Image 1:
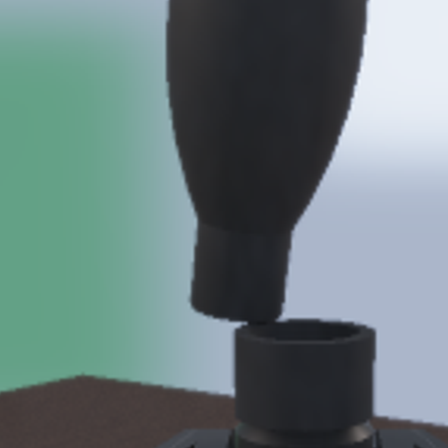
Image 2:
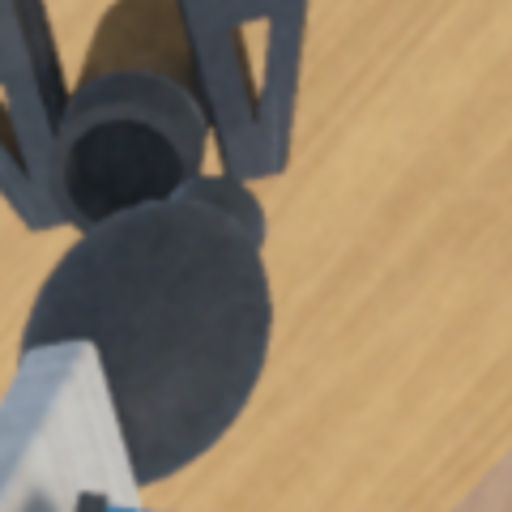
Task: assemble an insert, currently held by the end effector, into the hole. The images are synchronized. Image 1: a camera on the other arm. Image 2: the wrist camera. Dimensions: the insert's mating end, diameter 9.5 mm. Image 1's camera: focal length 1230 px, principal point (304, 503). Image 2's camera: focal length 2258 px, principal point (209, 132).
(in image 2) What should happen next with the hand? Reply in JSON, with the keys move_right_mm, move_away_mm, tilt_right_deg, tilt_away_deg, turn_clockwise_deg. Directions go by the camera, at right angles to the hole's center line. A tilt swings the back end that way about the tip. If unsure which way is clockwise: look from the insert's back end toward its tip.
{"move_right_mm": -8.9, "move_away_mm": -2.3, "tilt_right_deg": 8, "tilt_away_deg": 1, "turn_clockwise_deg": 0}
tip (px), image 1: (236, 310)
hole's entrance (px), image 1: (304, 331)
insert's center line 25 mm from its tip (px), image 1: (264, 48)
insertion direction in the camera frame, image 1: [0.00, 0.95, 0.31]
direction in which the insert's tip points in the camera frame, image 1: [-0.13, 0.92, 0.38]
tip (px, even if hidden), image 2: (215, 222)
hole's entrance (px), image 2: (123, 176)
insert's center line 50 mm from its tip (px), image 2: (74, 462)
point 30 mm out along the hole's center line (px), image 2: (88, 313)
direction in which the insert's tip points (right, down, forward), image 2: [0.20, -0.29, 0.94]
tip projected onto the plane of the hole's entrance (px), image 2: (216, 218)
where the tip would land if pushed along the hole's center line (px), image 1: (236, 320)
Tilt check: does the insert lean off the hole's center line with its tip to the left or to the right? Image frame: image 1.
left
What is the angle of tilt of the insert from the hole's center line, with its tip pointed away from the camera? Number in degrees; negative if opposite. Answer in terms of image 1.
5
